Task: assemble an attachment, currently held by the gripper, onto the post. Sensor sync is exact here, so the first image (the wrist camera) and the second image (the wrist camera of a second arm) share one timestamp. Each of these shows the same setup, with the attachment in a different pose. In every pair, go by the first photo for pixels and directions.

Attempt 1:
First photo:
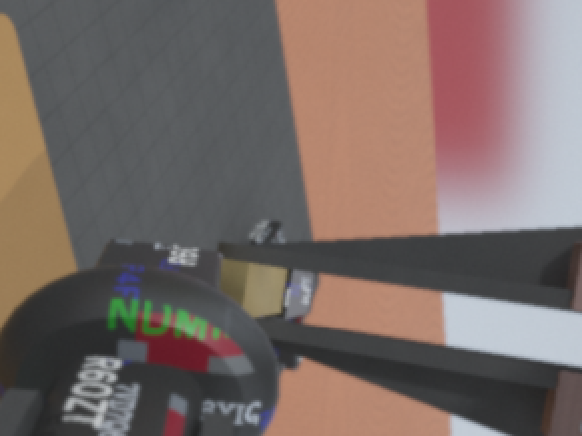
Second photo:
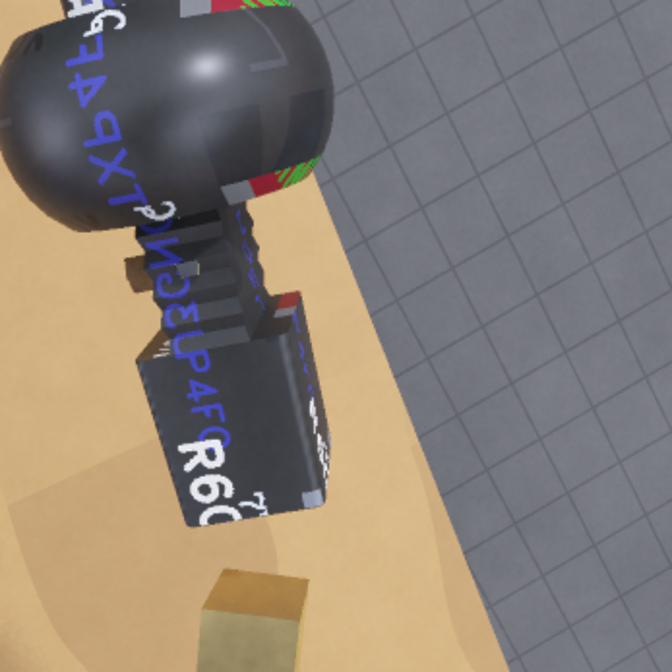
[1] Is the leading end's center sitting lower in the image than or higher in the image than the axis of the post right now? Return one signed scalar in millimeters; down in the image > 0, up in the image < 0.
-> 0.5
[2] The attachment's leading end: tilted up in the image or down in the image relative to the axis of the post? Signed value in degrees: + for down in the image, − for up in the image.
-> -19
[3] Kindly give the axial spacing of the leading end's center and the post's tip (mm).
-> 15.9 mm

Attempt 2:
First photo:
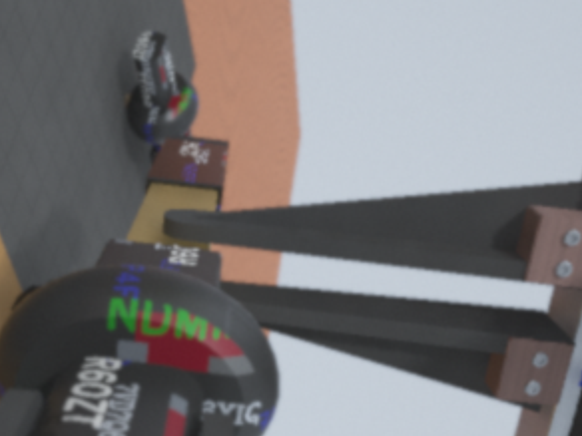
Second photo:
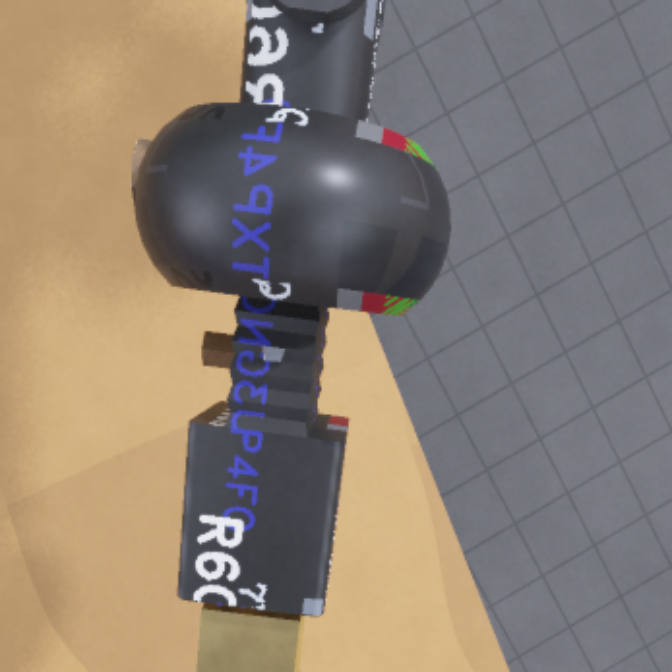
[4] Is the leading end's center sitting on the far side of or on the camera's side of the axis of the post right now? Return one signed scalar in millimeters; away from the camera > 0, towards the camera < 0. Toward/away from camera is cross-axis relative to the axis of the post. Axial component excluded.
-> 0.0
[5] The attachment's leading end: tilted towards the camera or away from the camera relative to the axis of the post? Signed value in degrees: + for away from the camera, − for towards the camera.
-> 0
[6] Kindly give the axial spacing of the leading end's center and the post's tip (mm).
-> 2.0 mm

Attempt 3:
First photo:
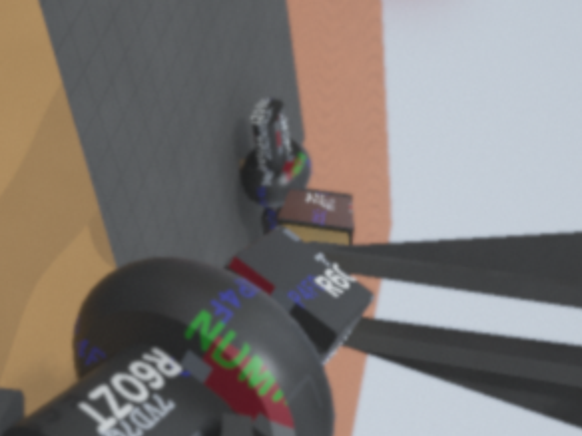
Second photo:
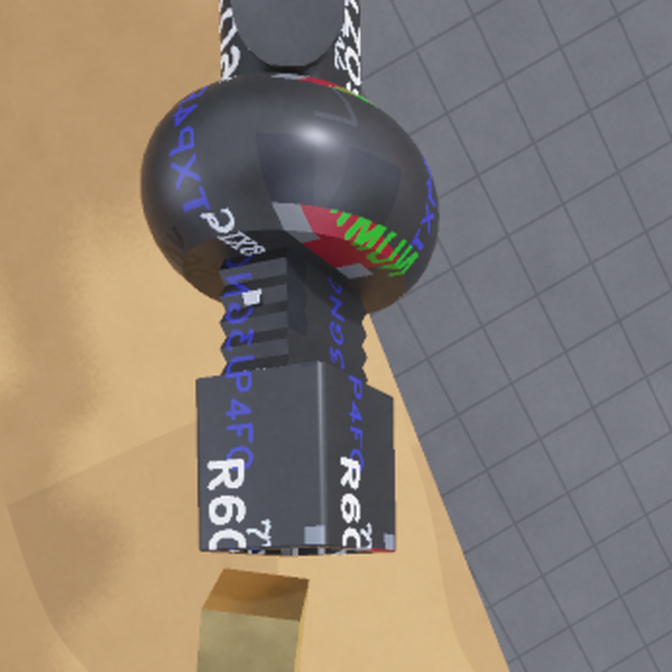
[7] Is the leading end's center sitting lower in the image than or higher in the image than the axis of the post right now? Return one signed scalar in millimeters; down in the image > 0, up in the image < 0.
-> -5.9
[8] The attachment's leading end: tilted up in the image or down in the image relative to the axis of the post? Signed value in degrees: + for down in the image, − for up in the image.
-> -6
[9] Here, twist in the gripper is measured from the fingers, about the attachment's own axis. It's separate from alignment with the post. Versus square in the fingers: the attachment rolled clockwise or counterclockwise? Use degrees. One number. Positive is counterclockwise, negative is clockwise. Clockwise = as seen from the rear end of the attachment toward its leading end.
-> -22
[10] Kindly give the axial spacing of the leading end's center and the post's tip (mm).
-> 7.4 mm

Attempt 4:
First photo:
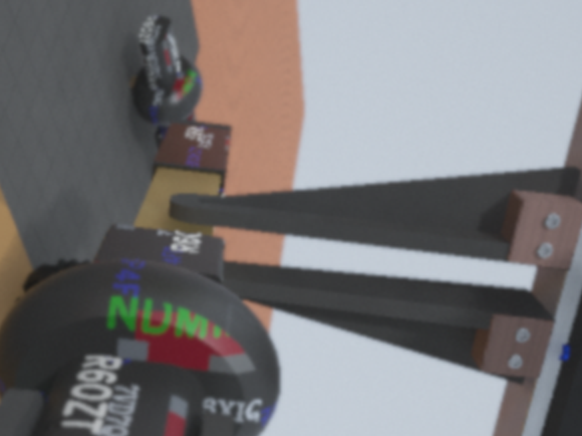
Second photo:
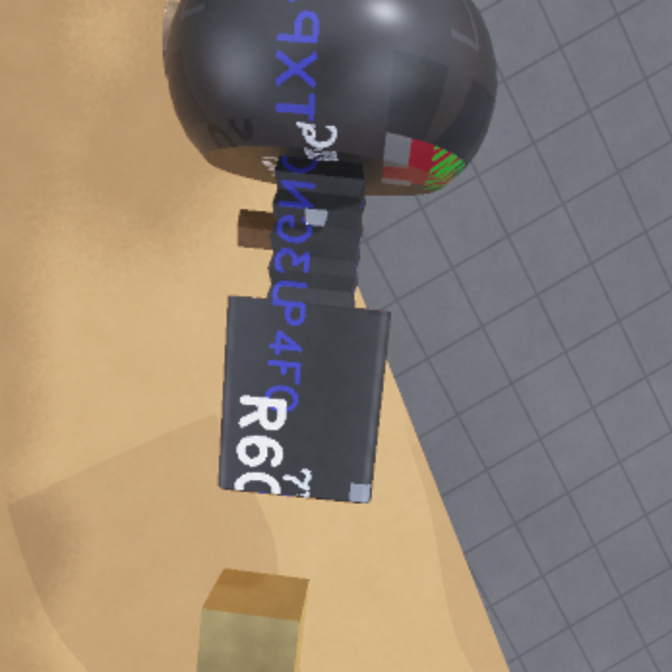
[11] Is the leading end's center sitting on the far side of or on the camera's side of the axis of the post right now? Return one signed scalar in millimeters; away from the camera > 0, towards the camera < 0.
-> -4.4
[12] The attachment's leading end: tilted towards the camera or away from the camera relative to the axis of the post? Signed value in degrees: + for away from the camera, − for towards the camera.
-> -2
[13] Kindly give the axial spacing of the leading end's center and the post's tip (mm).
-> 18.5 mm

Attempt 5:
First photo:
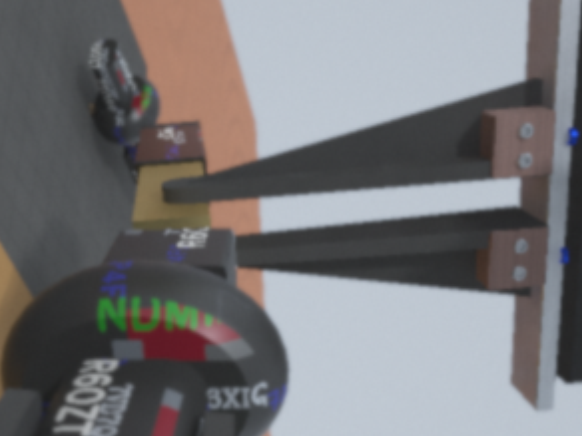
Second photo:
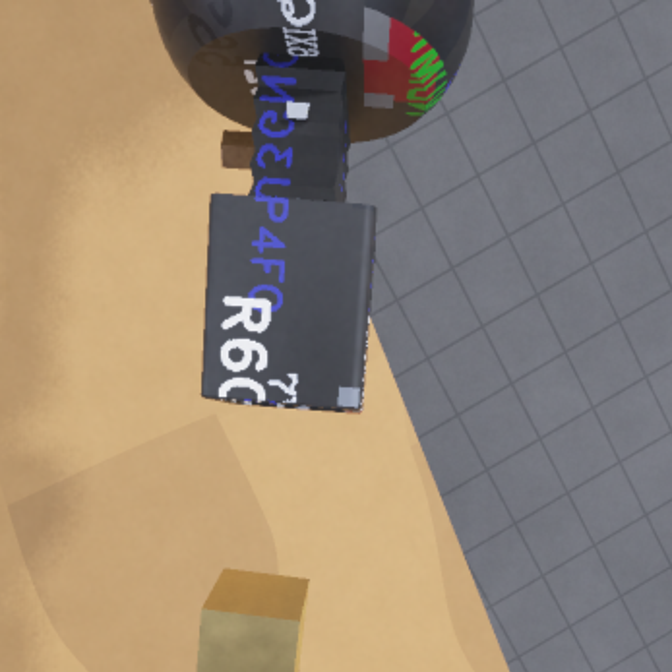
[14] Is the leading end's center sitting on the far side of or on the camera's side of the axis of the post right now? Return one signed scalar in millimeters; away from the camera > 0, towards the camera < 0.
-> -1.8
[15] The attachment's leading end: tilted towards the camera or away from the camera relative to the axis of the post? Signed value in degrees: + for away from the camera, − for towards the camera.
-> -3
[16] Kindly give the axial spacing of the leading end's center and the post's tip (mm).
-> 28.8 mm
